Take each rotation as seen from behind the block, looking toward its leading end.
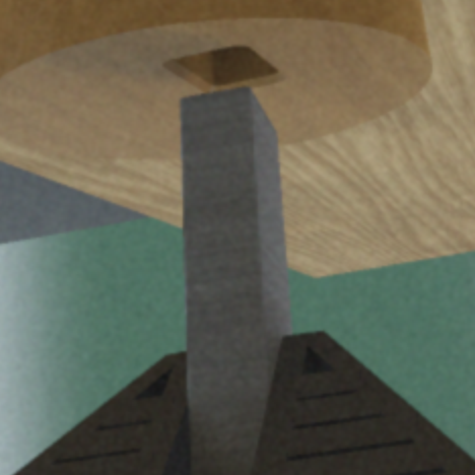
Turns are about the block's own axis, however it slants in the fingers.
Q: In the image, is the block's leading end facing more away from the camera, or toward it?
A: Away
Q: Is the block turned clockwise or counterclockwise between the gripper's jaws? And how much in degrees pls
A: 0°
